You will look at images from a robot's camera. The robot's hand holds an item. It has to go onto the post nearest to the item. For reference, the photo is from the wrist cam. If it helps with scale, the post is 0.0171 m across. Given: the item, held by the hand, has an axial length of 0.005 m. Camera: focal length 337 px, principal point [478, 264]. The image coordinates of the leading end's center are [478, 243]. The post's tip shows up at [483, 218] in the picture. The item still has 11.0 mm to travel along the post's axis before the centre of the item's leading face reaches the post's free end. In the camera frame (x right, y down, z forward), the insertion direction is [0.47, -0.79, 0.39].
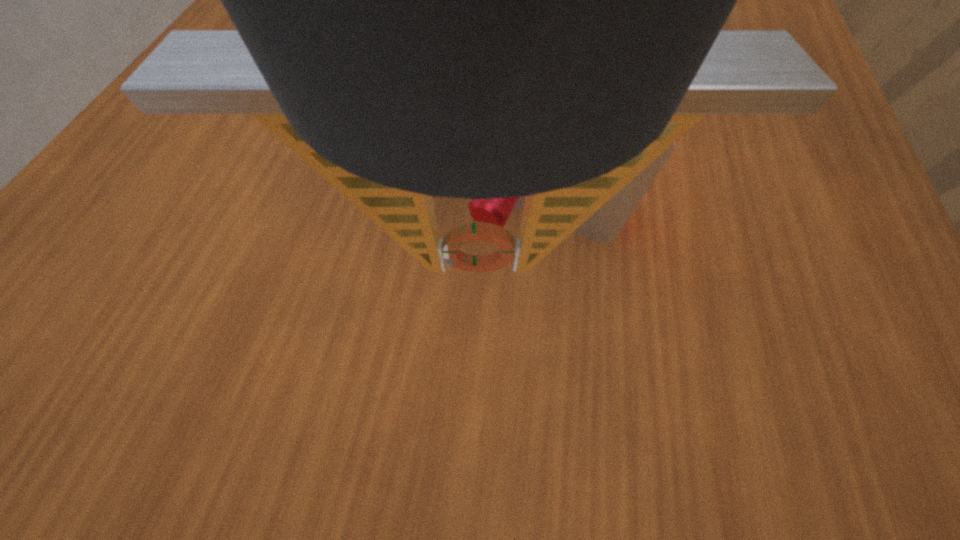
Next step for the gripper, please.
Tilt the item's tail end 26° left and 13° away from the camera, pivoting on its leading end. Move the item 3.7 mm left. Then push it straight on.

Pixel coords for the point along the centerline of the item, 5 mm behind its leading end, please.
[478, 254]

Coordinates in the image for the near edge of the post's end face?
[488, 211]

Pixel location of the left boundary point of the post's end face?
[470, 209]

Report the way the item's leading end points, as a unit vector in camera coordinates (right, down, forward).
[0.00, -0.86, 0.51]

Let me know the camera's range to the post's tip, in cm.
13.8 cm

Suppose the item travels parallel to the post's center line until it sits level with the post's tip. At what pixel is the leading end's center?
[491, 222]

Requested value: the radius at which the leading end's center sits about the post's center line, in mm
3.7 mm
